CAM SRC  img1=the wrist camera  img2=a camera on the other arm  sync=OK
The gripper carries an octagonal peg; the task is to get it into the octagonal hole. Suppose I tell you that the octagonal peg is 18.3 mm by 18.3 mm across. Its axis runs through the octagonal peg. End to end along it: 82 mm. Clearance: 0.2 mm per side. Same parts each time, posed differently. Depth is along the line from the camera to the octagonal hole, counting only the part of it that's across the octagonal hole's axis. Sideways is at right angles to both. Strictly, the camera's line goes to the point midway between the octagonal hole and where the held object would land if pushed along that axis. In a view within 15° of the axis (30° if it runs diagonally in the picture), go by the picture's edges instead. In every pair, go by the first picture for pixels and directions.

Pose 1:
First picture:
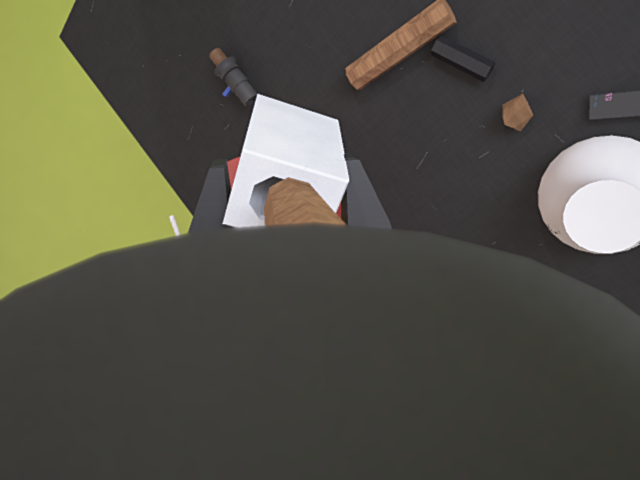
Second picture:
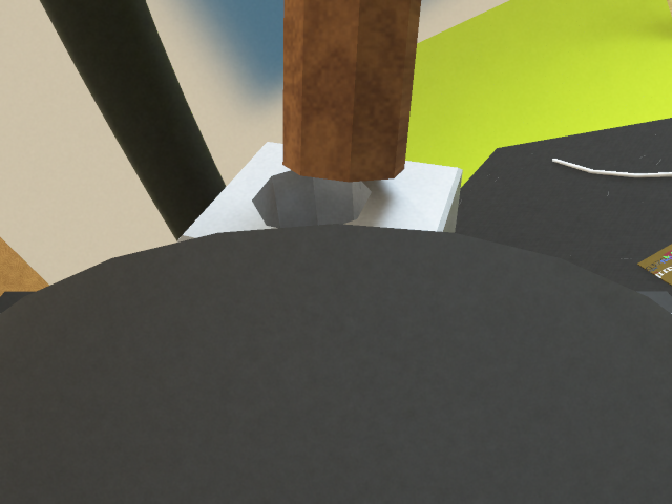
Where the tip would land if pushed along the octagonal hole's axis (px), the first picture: (291, 198)
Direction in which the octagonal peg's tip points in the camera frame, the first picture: [-0.12, -0.23, 0.96]

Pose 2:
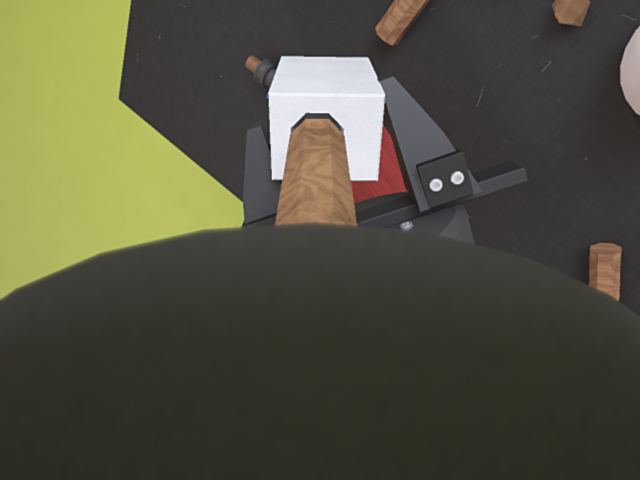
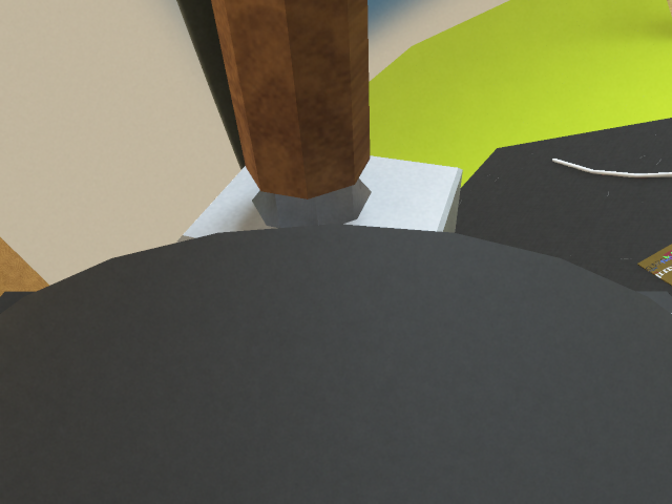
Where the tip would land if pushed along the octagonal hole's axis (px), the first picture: (317, 139)
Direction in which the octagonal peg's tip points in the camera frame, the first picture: [0.00, -0.52, 0.85]

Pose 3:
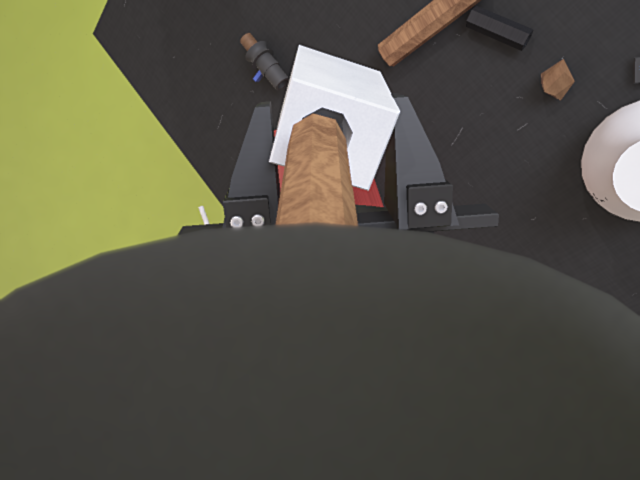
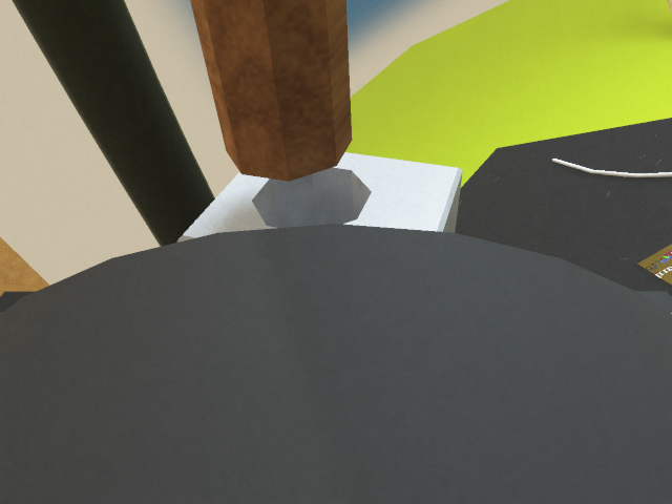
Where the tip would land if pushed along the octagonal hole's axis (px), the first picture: (316, 133)
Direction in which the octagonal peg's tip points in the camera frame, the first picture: [0.00, -0.53, 0.85]

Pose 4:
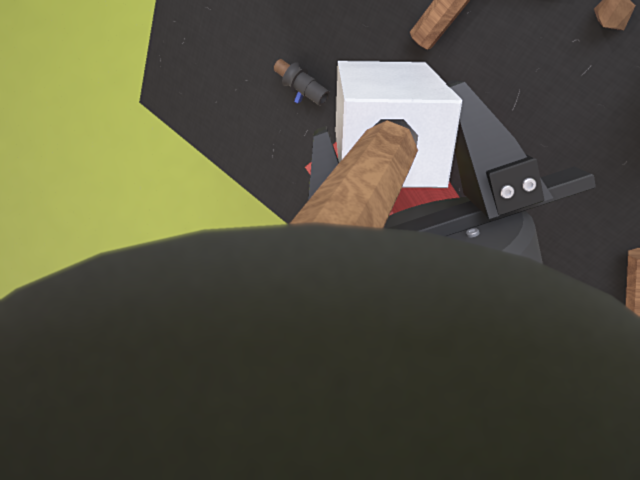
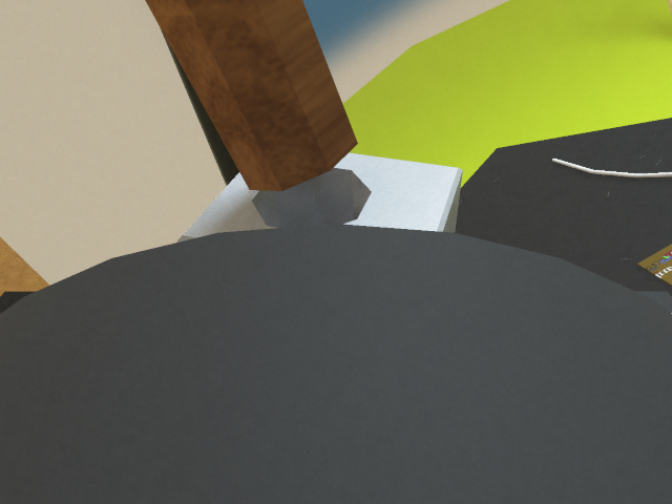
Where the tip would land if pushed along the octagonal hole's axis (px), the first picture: (385, 143)
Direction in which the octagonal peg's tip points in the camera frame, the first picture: [0.32, -0.49, 0.81]

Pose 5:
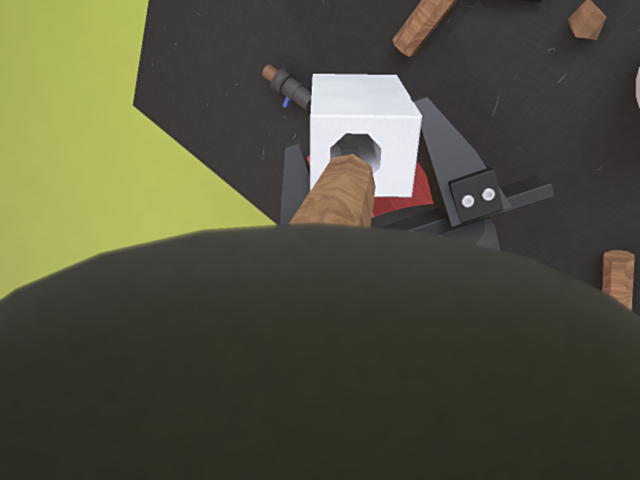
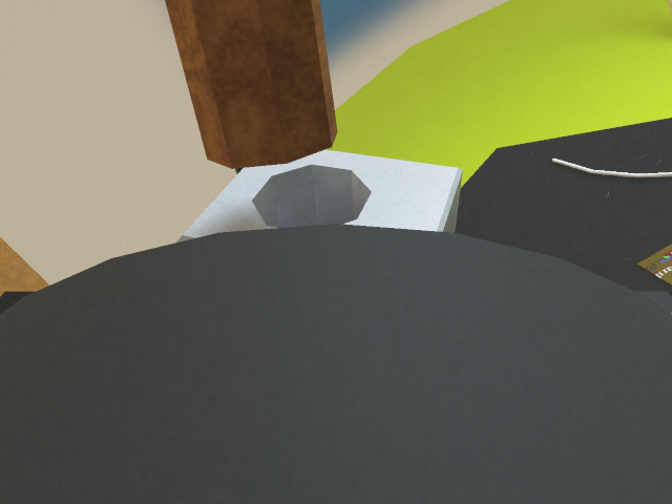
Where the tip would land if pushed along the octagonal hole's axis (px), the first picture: (346, 168)
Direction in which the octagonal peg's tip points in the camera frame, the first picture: [0.14, -0.35, 0.93]
